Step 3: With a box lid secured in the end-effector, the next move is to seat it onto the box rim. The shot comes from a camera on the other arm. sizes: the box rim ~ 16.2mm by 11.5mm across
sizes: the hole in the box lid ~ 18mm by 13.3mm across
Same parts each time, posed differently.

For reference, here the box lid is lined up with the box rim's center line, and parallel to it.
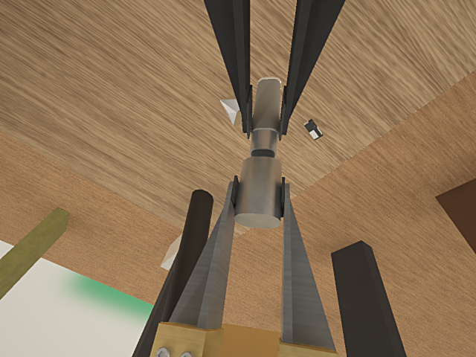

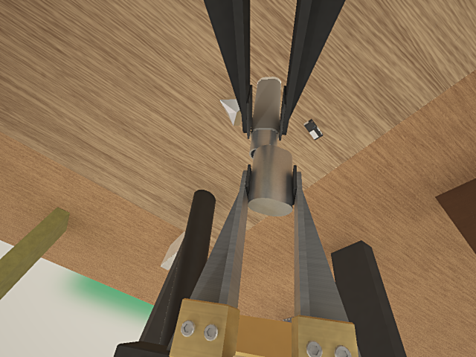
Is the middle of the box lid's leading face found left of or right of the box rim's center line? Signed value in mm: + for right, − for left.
+5.9

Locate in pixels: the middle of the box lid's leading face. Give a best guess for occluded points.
[272, 156]

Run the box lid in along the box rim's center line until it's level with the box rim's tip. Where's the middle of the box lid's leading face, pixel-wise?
[272, 155]

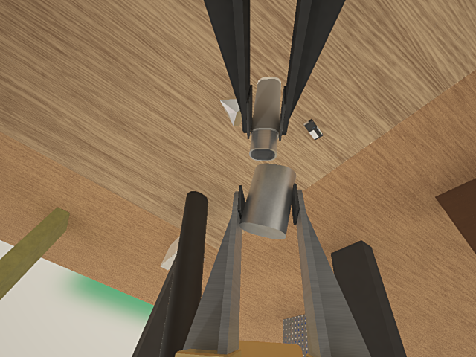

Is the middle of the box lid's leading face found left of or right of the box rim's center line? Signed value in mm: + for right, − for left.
+7.8

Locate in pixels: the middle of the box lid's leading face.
[275, 173]

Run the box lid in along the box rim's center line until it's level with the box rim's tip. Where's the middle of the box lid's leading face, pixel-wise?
[276, 154]

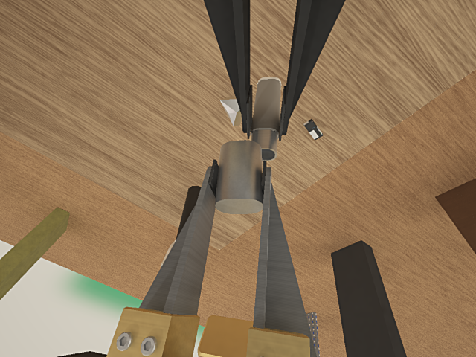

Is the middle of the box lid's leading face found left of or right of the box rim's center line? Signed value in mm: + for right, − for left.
-12.6

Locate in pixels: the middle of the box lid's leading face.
[241, 150]

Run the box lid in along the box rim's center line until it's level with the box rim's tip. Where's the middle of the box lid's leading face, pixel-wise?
[242, 143]

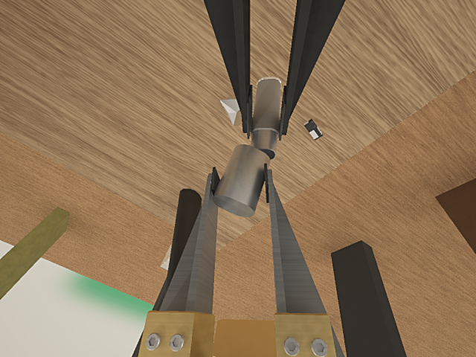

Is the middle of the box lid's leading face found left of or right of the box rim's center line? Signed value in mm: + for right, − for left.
-6.3

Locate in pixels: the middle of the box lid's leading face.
[251, 156]

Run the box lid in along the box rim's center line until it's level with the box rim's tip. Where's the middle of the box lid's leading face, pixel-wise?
[252, 153]
